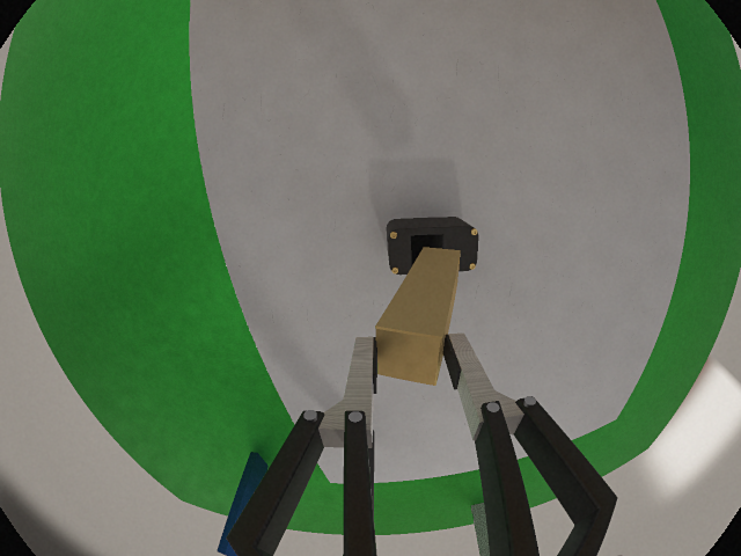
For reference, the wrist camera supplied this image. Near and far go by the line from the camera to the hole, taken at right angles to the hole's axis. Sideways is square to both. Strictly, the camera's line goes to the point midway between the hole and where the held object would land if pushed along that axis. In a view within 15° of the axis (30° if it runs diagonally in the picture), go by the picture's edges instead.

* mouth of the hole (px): [427, 250]
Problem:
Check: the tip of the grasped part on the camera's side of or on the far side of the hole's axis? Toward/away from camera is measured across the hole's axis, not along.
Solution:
far side
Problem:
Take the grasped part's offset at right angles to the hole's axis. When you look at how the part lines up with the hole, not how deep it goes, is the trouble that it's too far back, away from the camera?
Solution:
Yes
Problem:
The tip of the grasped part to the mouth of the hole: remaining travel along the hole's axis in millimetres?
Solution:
Unclear from this far: roughly 33 to 61 mm. A closer look would settle it.
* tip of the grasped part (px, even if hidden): [441, 265]
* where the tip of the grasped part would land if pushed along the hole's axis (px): [432, 252]
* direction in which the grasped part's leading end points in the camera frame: [0.36, -0.40, 0.84]
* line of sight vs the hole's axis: 20°
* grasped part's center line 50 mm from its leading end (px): [431, 292]
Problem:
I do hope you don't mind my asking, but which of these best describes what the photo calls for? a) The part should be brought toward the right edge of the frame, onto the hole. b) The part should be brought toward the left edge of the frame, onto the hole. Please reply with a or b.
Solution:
b
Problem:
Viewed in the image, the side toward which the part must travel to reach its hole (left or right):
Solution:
Left
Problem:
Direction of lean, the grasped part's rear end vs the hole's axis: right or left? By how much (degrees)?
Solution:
left, 17°
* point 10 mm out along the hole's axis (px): [429, 253]
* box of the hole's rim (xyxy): [411, 234, 442, 266]
